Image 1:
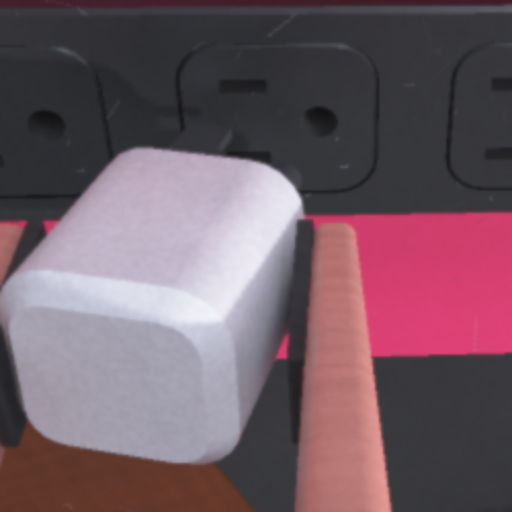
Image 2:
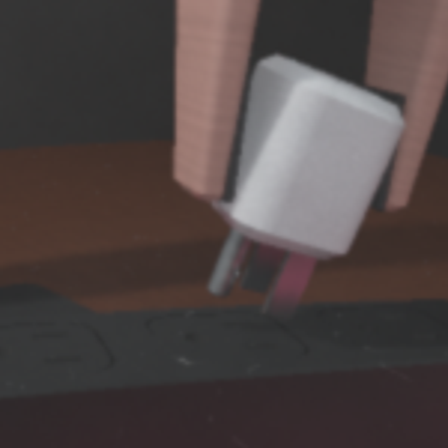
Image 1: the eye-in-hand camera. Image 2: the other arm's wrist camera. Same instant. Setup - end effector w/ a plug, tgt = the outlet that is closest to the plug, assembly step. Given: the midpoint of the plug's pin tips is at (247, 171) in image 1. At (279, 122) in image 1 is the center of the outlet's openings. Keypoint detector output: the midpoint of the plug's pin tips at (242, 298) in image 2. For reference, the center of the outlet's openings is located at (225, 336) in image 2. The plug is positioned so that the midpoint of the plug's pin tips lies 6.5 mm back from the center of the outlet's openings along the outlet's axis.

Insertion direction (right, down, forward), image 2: [-0.10, 0.90, 0.43]
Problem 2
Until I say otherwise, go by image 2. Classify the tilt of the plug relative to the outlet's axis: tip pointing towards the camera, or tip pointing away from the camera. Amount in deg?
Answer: 0°
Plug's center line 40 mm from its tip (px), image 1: (140, 338)
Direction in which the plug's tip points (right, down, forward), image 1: [0.19, -0.51, 0.84]
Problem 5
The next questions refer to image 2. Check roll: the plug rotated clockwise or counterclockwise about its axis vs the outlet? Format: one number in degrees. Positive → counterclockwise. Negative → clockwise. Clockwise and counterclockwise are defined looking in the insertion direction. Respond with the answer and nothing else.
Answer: 1
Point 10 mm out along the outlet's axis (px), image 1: (278, 162)
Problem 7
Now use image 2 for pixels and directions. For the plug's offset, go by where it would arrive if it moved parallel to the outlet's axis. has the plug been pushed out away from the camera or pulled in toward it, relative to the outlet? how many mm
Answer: pushed out away from the camera, 5.7 mm
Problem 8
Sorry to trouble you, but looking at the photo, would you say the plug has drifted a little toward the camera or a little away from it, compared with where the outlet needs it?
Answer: away
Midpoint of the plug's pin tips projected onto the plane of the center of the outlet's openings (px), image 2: (239, 327)
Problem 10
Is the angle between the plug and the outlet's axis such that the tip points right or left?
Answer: Left
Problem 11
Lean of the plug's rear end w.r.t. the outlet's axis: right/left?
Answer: Right
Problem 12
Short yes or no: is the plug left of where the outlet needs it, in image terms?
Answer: No
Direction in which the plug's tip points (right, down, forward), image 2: [-0.38, 0.83, 0.41]
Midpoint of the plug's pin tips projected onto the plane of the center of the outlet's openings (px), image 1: (249, 145)
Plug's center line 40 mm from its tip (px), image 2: (319, 119)
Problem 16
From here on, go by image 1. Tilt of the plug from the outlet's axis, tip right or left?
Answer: Right
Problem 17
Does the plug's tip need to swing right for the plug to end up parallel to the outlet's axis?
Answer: No
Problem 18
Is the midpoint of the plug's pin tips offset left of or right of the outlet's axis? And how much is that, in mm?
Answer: Left, 4.2 mm
